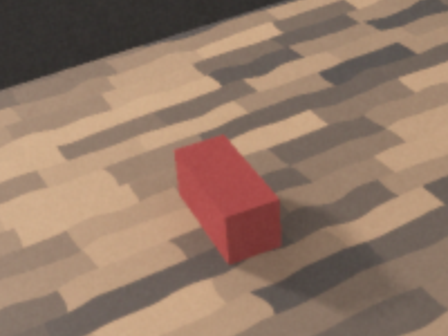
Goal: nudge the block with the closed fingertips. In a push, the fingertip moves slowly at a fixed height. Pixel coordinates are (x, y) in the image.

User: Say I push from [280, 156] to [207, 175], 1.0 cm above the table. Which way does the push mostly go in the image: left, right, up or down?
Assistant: left

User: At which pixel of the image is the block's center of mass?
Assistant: [226, 196]

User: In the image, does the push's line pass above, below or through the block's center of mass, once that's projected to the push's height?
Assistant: Above it

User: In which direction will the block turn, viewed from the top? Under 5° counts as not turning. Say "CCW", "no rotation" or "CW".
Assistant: CCW
